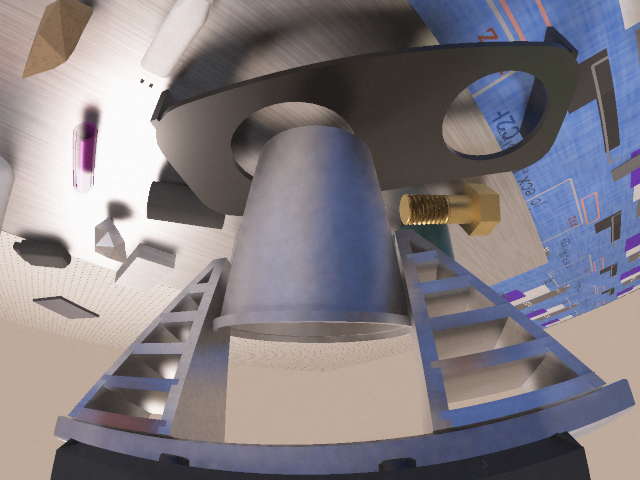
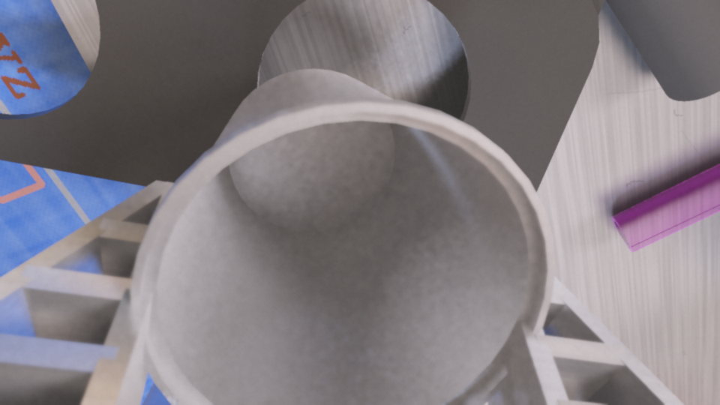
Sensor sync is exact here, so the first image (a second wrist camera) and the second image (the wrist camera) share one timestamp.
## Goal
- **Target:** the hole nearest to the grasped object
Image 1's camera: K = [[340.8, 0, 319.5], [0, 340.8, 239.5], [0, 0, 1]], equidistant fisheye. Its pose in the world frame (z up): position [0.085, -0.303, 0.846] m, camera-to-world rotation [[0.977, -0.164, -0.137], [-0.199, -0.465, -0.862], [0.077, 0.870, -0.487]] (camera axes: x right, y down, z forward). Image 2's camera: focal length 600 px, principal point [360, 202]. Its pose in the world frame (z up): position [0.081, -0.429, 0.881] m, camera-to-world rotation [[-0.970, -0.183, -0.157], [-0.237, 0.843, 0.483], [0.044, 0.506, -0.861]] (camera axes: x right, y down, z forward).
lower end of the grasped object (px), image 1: [315, 162]
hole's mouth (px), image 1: [293, 152]
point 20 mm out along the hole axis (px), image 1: [295, 197]
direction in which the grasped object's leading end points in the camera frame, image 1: [0.00, -0.93, 0.37]
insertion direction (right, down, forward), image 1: [-0.08, -0.87, 0.49]
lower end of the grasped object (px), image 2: [313, 156]
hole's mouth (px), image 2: [365, 94]
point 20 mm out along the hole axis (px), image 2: [370, 132]
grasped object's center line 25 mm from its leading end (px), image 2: [328, 213]
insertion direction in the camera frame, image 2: [-0.04, -0.51, 0.86]
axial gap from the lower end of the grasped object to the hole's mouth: 15.3 mm
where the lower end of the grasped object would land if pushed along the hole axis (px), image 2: [314, 125]
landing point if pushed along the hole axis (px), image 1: [312, 128]
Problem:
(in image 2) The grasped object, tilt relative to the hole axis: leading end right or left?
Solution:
left
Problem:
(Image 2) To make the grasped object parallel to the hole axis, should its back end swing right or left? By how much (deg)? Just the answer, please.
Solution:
7 deg left
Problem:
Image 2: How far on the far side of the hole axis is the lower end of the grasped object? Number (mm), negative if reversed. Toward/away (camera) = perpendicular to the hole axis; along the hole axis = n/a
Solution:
+6.5
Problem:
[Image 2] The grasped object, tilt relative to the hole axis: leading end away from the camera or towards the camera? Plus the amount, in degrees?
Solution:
5 deg away
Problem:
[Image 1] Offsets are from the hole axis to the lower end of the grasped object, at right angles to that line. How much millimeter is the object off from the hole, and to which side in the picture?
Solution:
7.0 mm to the right
